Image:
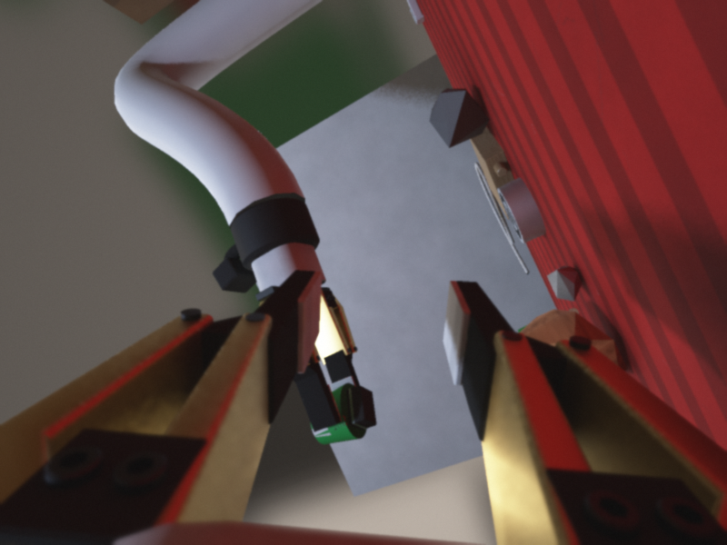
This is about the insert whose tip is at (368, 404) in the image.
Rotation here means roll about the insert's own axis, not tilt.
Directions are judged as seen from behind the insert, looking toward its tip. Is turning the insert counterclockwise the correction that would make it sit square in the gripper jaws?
no
